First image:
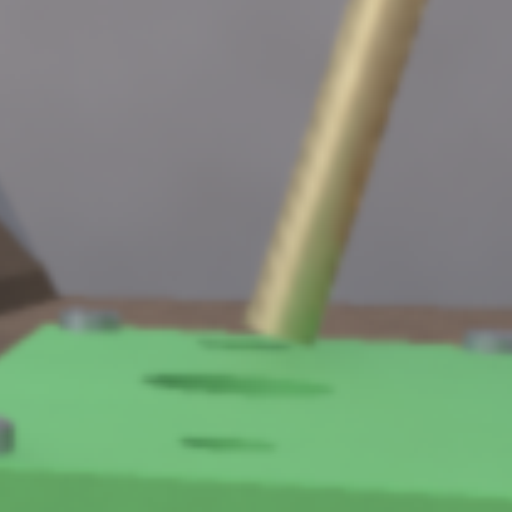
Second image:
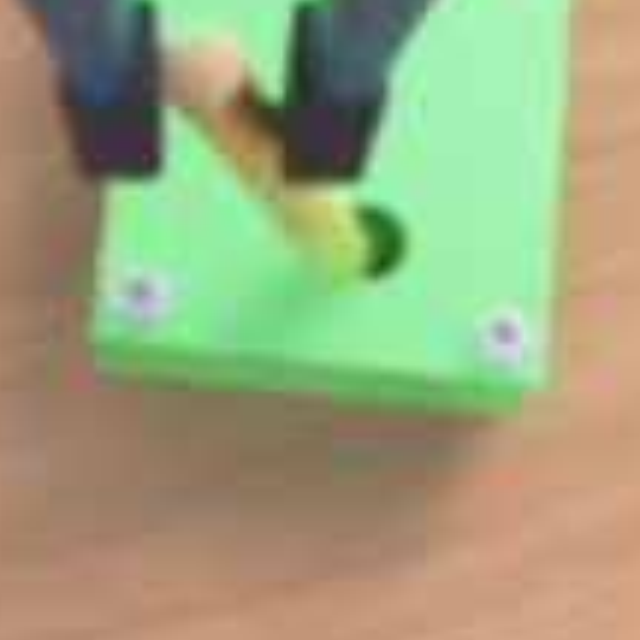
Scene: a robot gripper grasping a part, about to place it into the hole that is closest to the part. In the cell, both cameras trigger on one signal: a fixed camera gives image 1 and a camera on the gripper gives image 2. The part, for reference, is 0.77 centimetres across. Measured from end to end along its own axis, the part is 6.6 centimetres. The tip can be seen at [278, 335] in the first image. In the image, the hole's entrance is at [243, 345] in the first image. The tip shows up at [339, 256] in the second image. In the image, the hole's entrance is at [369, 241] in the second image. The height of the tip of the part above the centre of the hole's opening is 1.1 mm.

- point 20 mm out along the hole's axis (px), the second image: [385, 199]
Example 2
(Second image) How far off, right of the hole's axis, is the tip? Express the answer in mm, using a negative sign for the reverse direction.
-3.8
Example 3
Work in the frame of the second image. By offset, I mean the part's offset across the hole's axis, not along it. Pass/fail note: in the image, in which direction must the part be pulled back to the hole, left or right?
Right
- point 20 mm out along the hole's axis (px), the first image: [255, 149]
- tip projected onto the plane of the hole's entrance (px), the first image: [278, 345]
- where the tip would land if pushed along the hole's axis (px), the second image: [338, 258]
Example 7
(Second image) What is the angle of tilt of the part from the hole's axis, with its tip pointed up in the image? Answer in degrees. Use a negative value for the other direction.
-1
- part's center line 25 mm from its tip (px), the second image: [297, 199]
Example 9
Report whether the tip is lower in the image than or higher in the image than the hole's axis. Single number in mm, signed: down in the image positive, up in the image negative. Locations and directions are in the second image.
2.1
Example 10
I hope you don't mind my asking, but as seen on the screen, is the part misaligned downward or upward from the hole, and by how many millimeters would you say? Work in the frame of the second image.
Downward, 2.1 mm
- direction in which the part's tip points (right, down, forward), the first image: [-0.29, 0.94, 0.18]
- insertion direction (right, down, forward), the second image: [0.04, 0.09, 0.99]
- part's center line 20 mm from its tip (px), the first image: [339, 149]
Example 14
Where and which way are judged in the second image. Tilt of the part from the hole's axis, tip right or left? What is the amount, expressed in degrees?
14° right
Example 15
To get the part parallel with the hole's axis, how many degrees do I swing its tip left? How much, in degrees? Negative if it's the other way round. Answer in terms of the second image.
14
